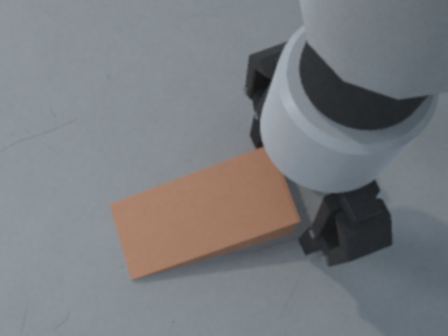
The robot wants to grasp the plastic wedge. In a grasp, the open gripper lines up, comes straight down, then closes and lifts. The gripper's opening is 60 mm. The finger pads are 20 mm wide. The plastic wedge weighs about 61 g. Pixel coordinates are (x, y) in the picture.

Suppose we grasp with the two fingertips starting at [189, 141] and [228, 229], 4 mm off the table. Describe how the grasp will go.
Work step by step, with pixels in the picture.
Way in: a finger hits the plastic wedge at [255, 230].
Answer: A finger hits the plastic wedge on the way in.
